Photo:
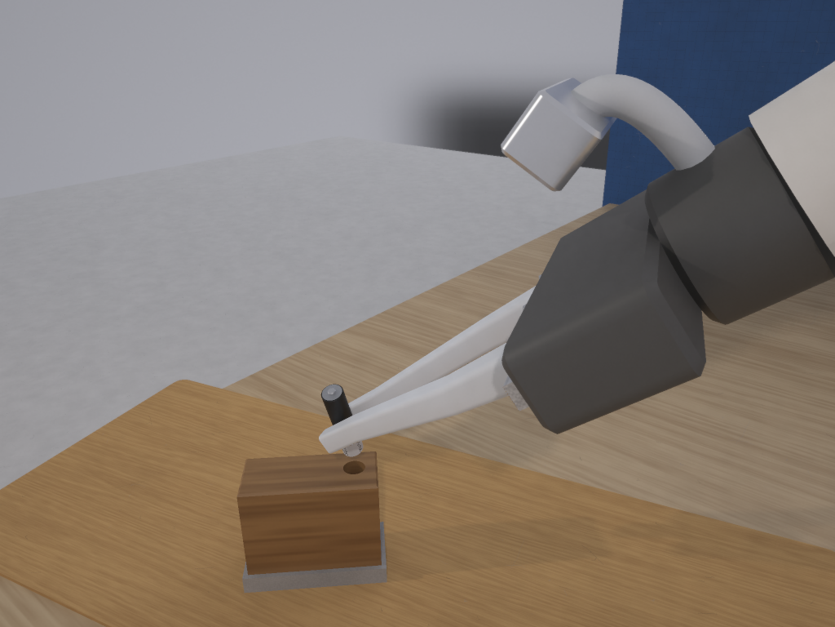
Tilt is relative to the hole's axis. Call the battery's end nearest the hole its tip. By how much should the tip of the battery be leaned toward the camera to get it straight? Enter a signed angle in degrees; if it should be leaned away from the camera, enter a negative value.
19.0°
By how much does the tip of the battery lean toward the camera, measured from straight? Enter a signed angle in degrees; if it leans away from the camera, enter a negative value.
-19.0°
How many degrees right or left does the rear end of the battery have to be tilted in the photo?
10.7° right.
